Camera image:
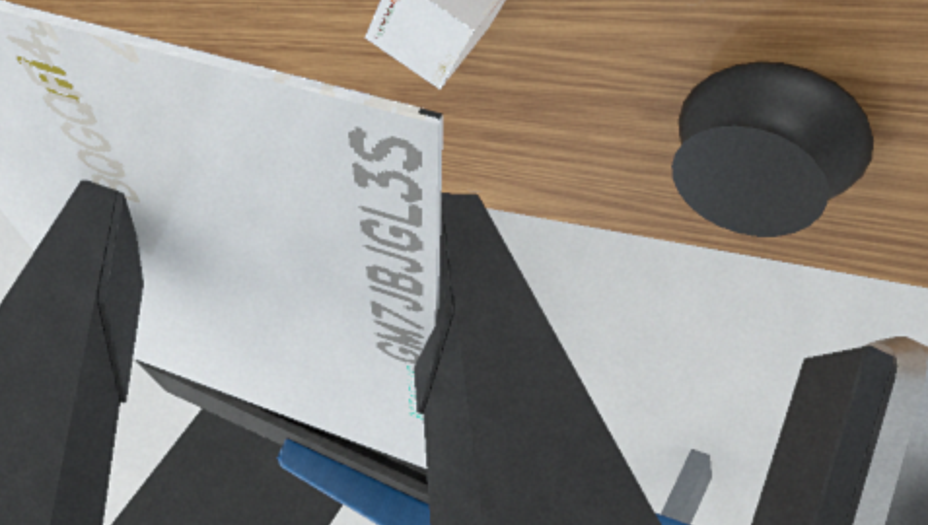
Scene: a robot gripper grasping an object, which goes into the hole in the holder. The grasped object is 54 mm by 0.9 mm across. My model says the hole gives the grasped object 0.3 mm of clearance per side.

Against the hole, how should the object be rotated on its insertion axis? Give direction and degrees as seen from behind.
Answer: Clockwise 2°

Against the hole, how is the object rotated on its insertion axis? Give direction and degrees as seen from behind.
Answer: Anticlockwise 2°

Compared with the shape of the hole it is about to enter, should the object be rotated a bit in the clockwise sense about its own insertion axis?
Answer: Yes

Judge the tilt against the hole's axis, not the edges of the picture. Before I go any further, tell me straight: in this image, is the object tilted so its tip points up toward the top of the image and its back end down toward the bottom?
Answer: No

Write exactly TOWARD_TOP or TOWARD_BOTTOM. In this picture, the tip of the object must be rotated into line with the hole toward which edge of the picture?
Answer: TOWARD_TOP

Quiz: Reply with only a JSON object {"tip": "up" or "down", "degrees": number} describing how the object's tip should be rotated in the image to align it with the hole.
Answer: {"tip": "up", "degrees": 11}

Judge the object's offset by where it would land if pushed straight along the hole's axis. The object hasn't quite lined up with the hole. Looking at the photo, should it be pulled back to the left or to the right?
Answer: It should be pulled back to the right.

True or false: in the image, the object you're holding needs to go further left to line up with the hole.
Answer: False

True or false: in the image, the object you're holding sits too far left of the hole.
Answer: True

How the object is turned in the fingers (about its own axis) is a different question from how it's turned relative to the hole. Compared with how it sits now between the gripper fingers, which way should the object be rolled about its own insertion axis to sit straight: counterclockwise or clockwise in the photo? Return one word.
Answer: counterclockwise

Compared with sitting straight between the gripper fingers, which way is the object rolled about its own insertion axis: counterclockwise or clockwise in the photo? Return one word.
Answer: clockwise

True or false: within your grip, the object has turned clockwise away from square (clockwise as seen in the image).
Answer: True

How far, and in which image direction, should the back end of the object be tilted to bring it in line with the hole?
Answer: 7° to the right

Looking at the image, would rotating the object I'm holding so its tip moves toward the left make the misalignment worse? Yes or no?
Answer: No

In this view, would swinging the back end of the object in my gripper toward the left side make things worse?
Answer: Yes
